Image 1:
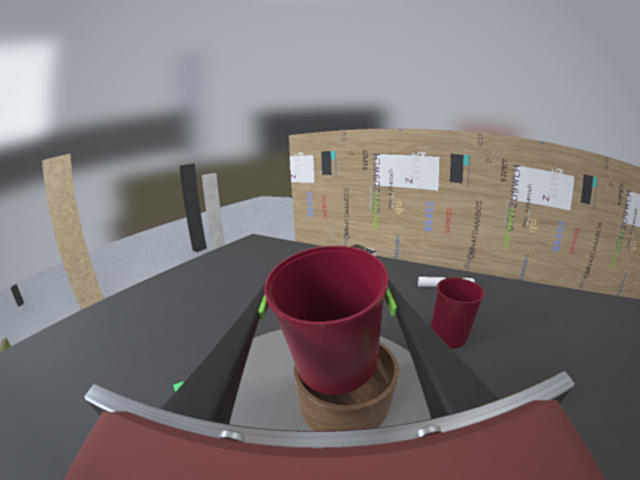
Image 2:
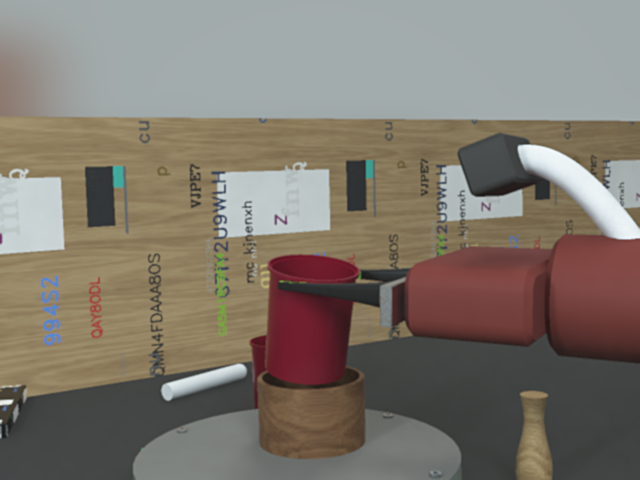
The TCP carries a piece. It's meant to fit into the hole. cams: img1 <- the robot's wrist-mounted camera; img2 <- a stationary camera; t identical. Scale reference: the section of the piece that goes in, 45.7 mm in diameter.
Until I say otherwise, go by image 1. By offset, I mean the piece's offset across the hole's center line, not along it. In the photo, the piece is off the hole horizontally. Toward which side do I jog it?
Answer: The right side
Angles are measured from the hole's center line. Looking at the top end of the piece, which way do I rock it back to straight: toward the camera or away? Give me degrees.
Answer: Away from the camera, 10°
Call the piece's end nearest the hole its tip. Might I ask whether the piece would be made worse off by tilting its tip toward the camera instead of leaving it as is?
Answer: No
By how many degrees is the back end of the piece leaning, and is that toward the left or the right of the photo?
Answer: 4°, toward the left.
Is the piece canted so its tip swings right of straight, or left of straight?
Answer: Right
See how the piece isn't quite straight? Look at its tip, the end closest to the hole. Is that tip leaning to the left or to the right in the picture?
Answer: Right
